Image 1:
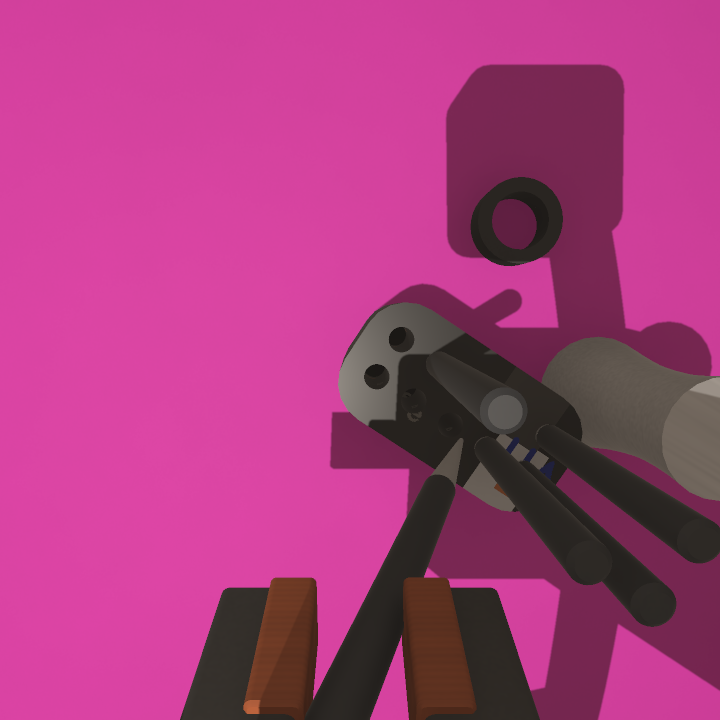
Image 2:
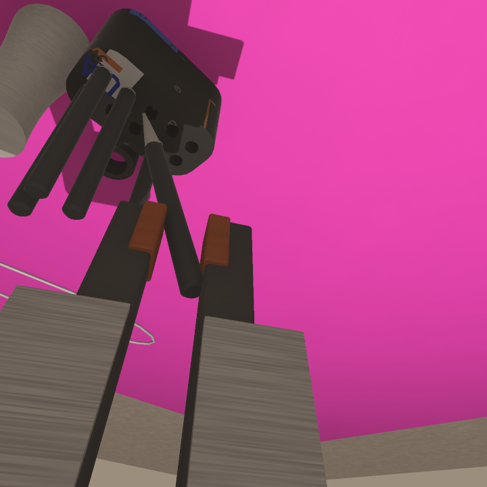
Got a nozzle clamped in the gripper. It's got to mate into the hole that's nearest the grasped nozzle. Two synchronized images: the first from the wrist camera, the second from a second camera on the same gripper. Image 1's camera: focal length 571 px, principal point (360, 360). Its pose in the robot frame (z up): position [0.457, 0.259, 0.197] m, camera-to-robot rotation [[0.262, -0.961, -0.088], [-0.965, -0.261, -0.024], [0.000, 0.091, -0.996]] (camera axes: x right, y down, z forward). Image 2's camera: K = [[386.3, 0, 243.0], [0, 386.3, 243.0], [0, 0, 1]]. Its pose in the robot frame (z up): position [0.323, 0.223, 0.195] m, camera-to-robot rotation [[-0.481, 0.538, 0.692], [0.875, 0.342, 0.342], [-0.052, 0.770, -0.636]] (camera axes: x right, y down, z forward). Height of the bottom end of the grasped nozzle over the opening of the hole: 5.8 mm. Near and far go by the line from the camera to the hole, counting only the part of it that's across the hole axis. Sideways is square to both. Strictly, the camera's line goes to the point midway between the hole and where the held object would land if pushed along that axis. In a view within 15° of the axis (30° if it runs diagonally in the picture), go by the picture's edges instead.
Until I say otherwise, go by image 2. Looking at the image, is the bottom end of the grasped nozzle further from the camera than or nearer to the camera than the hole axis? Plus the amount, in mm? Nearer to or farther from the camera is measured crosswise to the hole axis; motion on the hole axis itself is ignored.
2.3 mm nearer
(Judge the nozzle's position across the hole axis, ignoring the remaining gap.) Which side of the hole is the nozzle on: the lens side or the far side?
the lens side
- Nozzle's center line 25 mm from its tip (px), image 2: (152, 143)
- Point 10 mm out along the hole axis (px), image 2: (146, 126)
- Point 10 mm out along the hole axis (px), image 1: (456, 432)
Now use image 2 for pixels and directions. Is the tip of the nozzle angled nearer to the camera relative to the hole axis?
No
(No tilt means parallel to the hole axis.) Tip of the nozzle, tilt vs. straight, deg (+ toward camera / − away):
-14°
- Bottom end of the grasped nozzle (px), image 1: (461, 440)
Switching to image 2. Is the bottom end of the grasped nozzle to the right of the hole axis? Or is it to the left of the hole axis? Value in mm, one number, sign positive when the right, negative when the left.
-2.7
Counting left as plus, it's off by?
2.7 mm
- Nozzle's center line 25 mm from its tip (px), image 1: (443, 480)
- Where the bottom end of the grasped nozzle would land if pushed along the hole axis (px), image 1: (457, 435)
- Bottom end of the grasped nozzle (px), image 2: (143, 113)
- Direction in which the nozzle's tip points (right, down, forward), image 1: [0.32, -0.24, 0.92]
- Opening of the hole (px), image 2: (150, 113)
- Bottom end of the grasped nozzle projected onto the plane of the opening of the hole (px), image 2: (146, 106)
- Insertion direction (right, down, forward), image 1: [0.00, -0.09, 1.00]
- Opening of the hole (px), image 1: (450, 425)
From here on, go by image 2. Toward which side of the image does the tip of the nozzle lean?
Left
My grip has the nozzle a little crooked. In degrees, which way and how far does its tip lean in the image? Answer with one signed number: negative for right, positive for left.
16°
